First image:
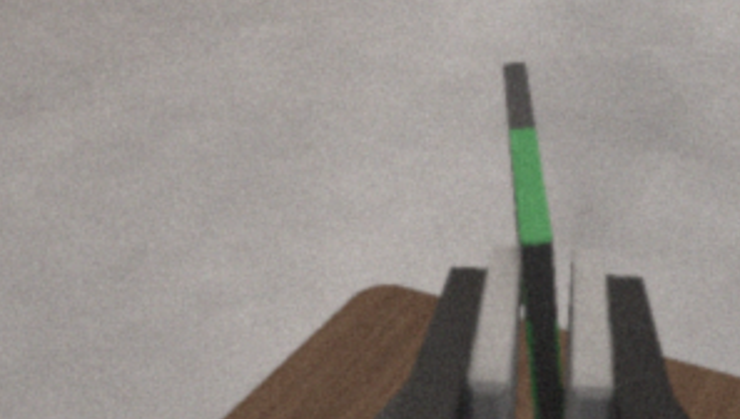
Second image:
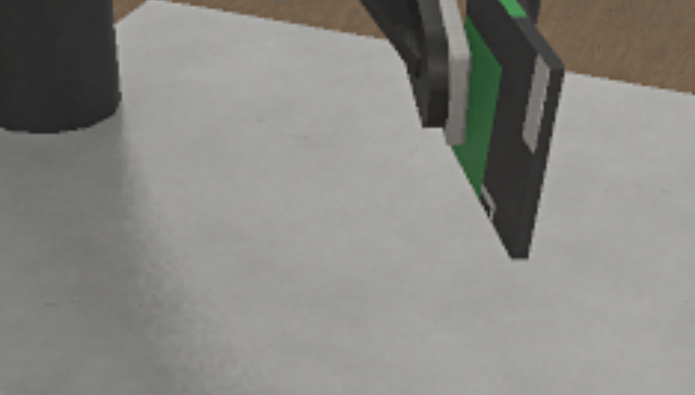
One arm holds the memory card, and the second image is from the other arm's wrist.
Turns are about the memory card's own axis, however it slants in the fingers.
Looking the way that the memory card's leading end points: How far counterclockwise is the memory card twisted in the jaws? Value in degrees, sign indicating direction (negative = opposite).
6

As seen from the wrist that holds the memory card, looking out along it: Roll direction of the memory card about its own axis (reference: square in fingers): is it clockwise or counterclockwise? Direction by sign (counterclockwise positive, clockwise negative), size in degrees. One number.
6

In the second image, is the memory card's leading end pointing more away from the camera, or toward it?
Toward

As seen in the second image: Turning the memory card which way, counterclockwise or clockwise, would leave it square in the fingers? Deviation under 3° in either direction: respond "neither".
Counterclockwise

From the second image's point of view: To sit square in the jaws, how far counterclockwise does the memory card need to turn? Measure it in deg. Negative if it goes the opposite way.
6
